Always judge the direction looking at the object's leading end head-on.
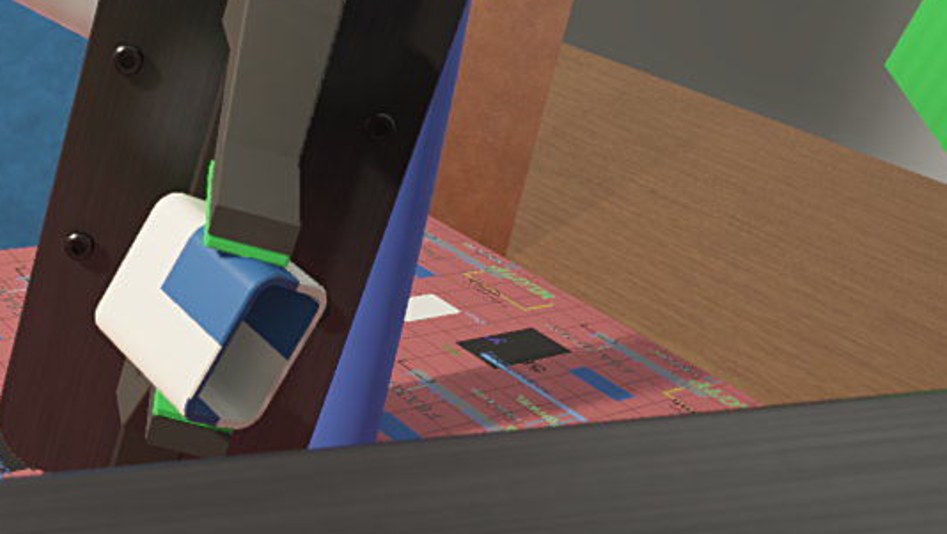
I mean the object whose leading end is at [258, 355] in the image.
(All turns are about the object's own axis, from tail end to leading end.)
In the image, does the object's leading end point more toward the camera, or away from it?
Toward

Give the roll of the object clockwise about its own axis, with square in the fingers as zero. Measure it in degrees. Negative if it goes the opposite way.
18
